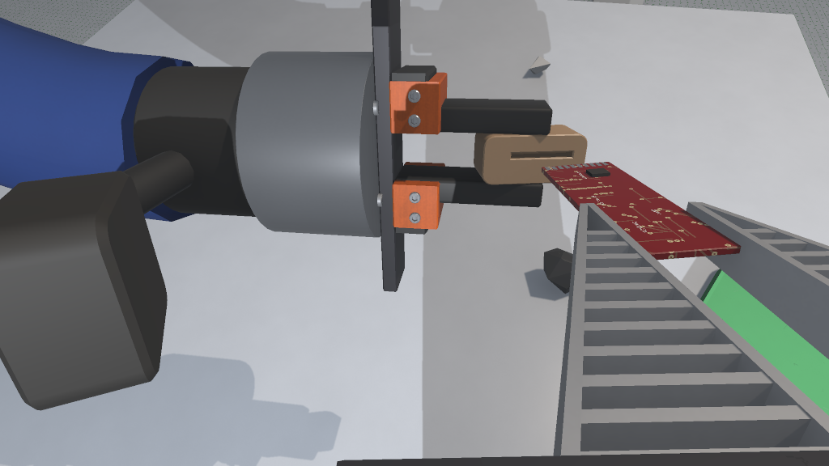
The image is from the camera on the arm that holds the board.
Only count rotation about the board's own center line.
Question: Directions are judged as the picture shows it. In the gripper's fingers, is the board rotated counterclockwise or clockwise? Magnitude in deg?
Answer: 5 degrees counterclockwise

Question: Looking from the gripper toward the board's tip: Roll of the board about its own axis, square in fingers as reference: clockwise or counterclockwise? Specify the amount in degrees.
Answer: 5 degrees counterclockwise

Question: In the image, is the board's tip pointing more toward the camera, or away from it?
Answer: Away

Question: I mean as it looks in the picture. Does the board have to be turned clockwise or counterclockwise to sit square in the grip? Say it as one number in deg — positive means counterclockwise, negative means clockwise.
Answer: -5

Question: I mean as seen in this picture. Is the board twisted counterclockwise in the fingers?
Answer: Yes
